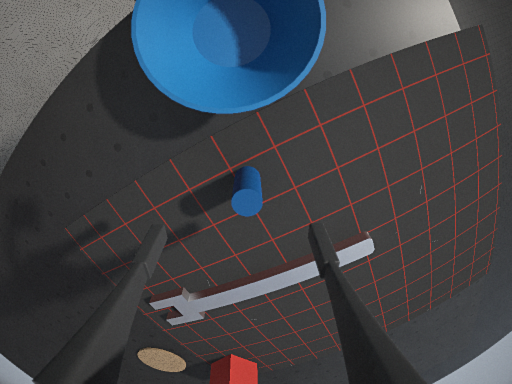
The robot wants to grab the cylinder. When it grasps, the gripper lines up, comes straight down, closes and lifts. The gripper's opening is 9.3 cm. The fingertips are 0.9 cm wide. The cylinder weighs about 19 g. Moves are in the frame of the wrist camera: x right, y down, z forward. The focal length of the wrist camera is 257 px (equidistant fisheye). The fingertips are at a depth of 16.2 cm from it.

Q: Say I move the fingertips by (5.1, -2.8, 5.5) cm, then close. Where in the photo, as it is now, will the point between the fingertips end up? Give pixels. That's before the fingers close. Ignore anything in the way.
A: (300, 189)

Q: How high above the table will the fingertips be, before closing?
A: 2.5 cm

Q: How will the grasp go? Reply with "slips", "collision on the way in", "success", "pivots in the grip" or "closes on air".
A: collision on the way in

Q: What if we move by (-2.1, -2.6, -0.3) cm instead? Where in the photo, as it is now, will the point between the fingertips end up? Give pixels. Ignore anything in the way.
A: (202, 191)

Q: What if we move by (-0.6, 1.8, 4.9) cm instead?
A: (233, 244)
